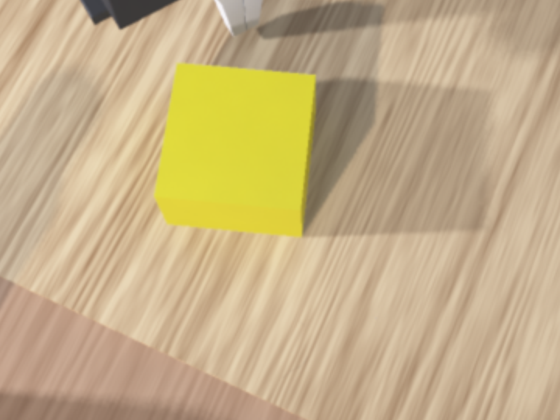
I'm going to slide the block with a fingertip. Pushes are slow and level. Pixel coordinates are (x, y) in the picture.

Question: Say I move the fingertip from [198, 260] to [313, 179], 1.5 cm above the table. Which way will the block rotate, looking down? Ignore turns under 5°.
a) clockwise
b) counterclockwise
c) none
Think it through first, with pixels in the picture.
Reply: In the picture, it goes mostly right.
The center of mass is at [240, 150].
The push's line passes below the center of mass.
Pushing right, below the center of mass, turns it counterclockwise.
Answer: b
